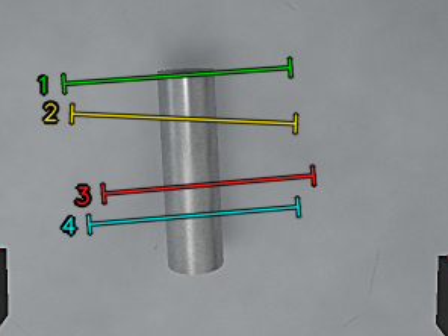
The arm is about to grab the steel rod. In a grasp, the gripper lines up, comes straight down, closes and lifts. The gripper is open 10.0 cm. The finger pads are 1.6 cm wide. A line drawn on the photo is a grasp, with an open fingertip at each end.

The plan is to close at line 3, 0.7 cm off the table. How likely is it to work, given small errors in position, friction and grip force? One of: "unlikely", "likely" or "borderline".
likely
